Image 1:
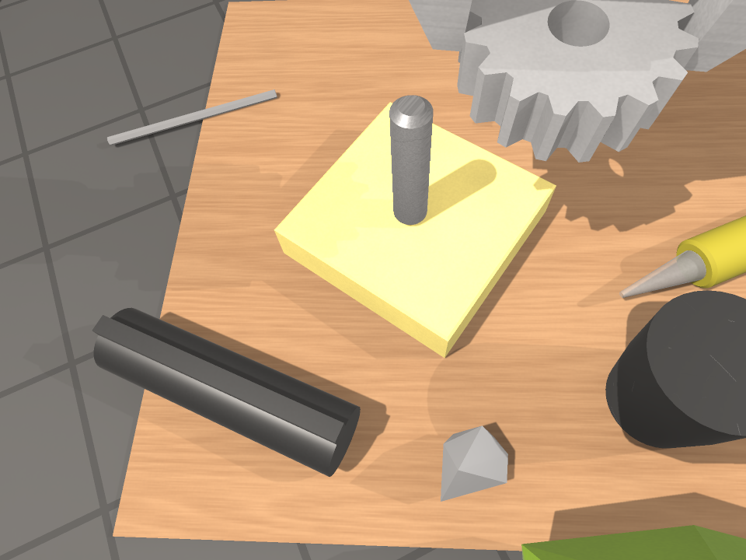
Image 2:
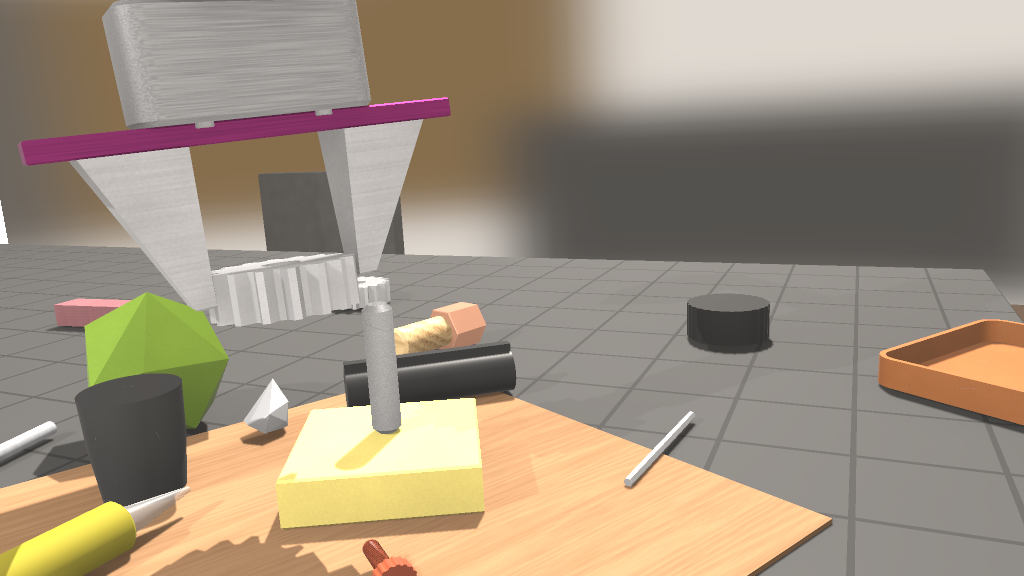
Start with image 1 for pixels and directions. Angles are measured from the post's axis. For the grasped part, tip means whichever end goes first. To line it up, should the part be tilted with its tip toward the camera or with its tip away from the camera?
Tilt it 4.9° with its tip toward the camera.
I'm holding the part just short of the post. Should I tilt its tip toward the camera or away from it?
Toward the camera.
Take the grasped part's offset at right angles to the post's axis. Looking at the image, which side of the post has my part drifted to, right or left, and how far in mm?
Right, 32 mm
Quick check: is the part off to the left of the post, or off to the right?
It's off to the right.
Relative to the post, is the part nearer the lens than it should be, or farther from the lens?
Farther
